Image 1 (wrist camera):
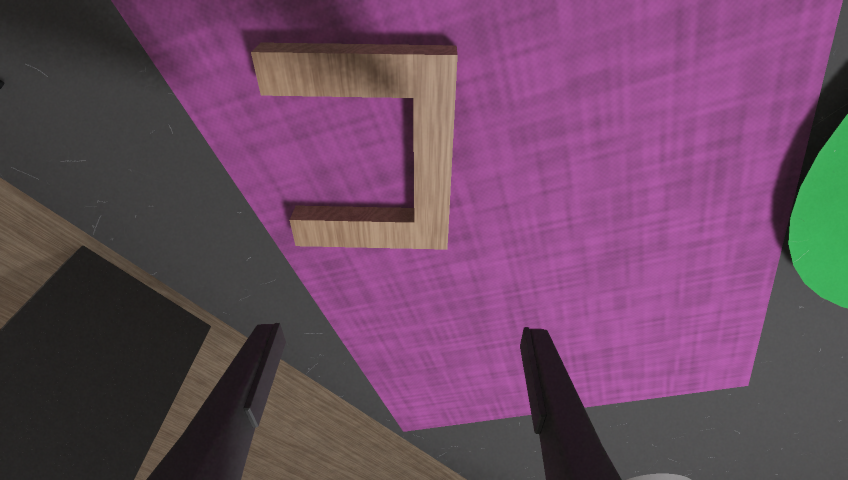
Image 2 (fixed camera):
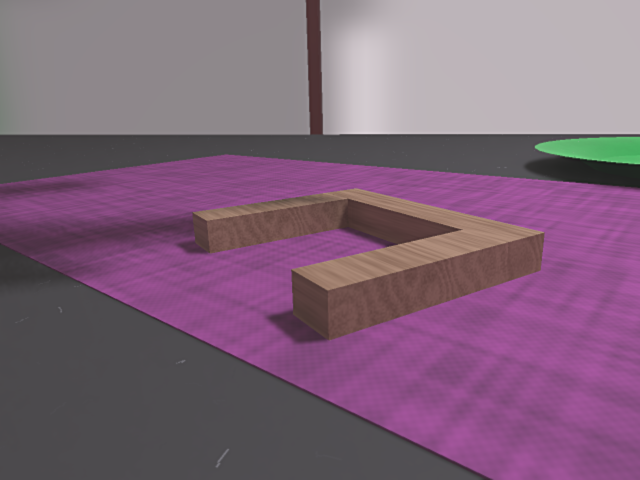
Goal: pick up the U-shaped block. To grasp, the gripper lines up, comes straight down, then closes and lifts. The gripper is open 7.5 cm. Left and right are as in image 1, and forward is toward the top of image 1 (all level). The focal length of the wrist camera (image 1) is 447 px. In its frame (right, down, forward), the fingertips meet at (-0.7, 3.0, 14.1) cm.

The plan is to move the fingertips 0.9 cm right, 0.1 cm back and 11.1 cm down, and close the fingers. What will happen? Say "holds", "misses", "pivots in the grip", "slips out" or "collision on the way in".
holds

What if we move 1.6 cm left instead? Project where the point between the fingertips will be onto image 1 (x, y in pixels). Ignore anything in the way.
(350, 333)

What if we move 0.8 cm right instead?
(427, 333)

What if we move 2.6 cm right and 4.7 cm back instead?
(474, 414)

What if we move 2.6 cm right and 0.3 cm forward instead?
(486, 329)
